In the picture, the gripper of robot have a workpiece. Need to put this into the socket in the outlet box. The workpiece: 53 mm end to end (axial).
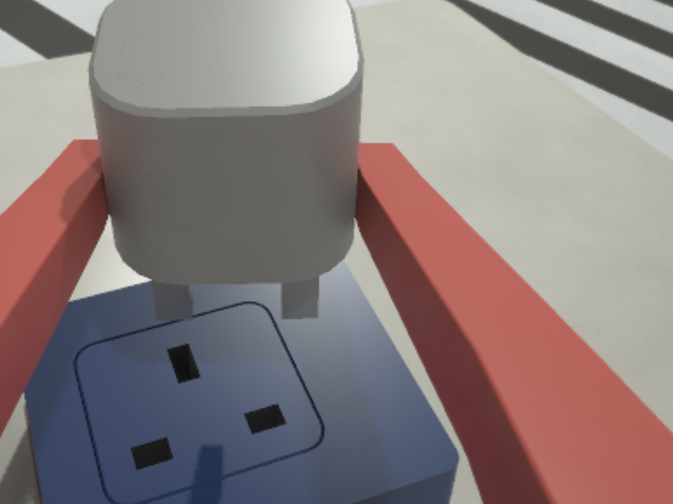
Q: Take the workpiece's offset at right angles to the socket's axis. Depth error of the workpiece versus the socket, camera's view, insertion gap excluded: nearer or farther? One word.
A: farther
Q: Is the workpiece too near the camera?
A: No
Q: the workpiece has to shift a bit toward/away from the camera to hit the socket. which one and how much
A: toward, 7.9 mm
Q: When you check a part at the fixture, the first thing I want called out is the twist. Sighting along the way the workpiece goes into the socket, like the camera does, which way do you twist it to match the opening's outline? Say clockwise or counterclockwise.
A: counterclockwise
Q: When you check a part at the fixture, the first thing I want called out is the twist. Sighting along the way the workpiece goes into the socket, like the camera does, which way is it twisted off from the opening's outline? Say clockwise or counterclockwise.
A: clockwise
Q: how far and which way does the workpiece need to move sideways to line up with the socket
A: 8.8 mm left
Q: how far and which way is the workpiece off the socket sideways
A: 8.8 mm right
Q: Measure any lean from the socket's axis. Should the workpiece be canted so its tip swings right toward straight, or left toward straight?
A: Left
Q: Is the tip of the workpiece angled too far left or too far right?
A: Too far right
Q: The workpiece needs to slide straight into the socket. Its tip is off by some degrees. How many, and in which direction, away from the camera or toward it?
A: 2 degrees, away from the camera.
